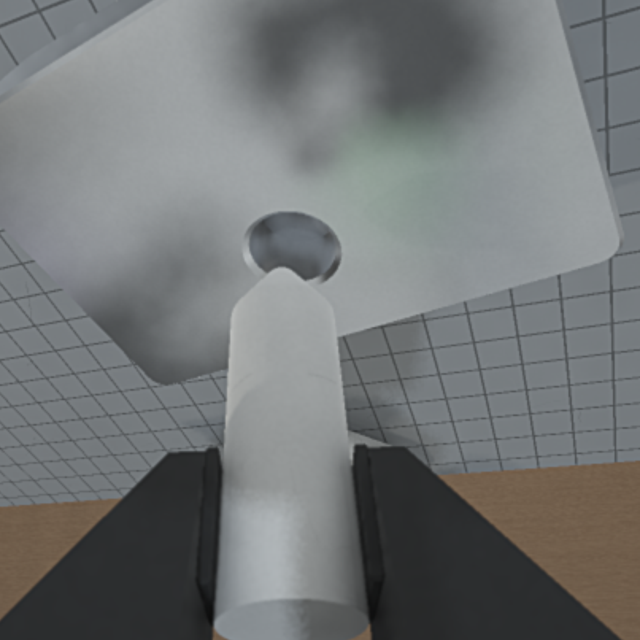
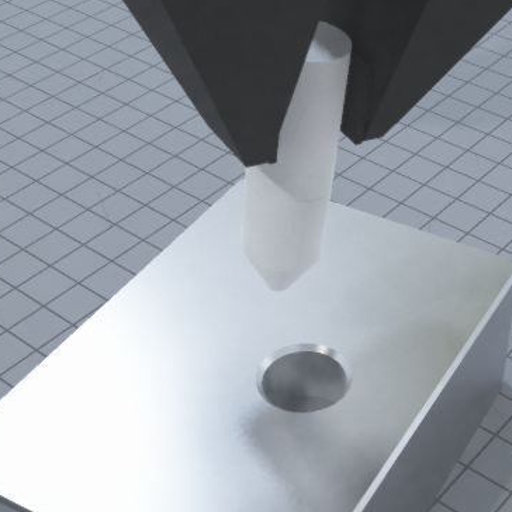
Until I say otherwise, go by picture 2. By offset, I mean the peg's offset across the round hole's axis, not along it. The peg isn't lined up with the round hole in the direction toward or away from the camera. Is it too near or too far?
Too far
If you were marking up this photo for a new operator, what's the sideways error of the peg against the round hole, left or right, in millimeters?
Left, 4.2 mm
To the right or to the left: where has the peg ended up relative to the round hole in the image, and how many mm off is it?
To the left, 4.2 mm
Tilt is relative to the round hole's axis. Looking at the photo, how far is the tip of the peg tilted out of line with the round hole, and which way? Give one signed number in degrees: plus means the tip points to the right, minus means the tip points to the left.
-8°
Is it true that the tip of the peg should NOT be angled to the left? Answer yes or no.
yes
